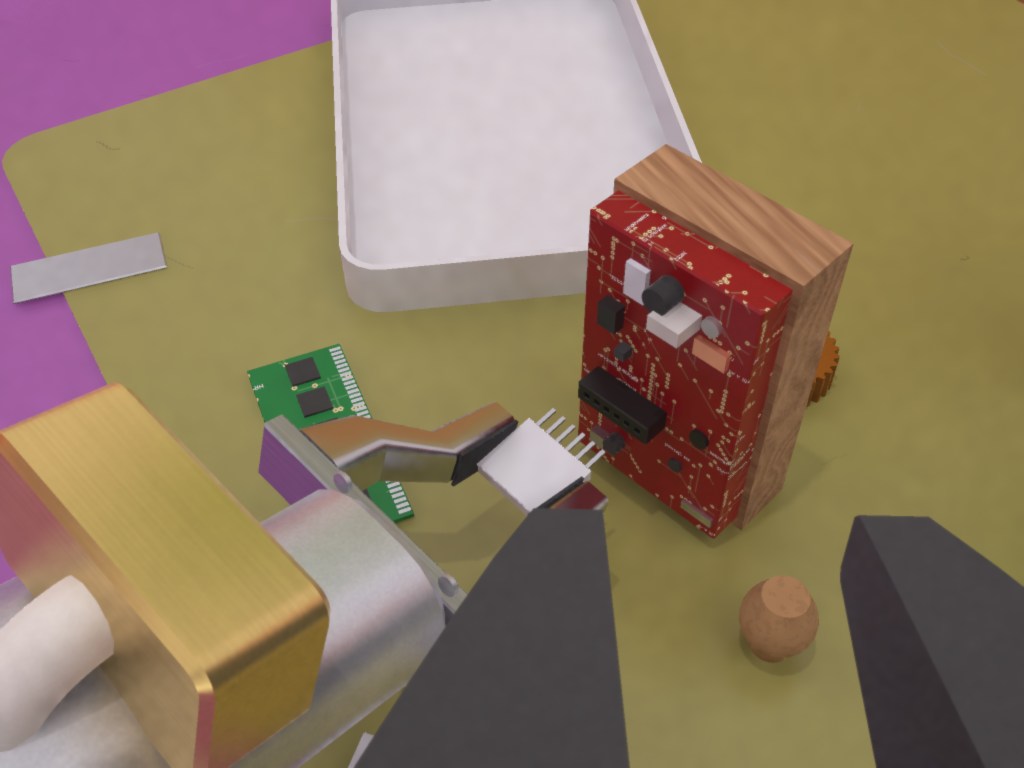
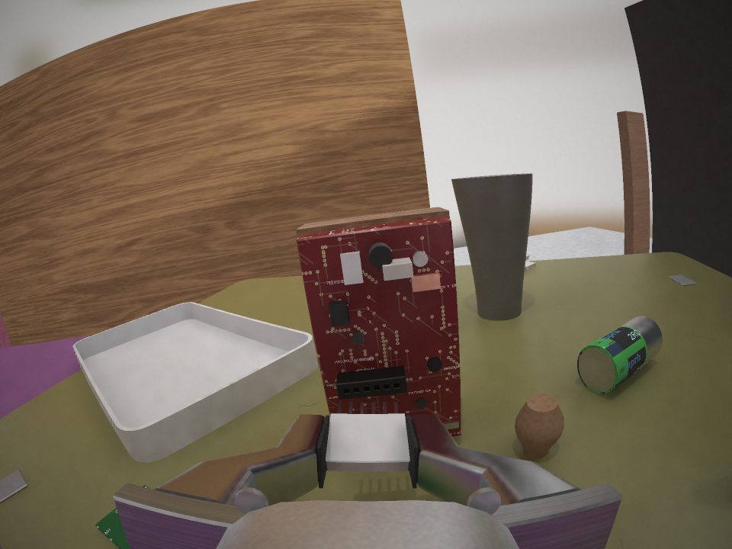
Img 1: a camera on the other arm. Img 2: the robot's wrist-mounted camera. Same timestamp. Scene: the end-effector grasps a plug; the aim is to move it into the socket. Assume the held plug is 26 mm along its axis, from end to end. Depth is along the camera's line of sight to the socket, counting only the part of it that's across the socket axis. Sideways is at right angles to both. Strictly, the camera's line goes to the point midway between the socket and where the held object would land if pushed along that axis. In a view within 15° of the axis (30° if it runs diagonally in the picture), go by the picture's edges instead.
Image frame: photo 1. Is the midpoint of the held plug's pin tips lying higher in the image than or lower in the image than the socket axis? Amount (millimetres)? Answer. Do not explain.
higher, 2 mm
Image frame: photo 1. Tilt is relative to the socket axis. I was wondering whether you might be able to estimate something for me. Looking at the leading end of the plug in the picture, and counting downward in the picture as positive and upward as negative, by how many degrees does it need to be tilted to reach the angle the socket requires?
+3°
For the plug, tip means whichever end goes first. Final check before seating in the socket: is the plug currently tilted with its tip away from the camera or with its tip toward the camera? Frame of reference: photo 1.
It is tilted with its tip 8° toward the camera.
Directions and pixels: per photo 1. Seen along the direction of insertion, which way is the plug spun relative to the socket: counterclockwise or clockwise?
It's spun clockwise.
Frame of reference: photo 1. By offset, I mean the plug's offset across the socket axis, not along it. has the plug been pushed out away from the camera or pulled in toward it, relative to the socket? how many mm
pulled in toward the camera, 1 mm
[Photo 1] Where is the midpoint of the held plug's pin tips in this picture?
[578, 430]
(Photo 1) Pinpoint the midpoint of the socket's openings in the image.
[611, 413]
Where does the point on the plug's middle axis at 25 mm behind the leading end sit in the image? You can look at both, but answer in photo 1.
[510, 493]
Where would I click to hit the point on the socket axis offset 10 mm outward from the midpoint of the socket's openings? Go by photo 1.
[585, 434]
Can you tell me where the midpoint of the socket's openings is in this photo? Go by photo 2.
[371, 388]
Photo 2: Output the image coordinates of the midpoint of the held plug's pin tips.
[367, 403]
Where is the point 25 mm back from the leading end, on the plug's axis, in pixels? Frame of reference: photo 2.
[367, 464]
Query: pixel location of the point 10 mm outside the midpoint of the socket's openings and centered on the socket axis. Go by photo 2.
[372, 404]
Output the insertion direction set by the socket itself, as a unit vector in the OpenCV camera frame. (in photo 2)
[0.00, -0.23, 0.97]
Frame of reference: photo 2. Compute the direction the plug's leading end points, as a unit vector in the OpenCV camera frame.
[0.00, -0.37, 0.93]
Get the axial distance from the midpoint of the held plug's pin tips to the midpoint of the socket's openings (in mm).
12 mm
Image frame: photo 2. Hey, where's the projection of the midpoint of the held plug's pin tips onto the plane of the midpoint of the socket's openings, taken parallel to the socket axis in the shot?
[367, 384]
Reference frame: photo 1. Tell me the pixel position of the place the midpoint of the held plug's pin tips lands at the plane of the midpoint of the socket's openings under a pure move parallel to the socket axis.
[608, 406]
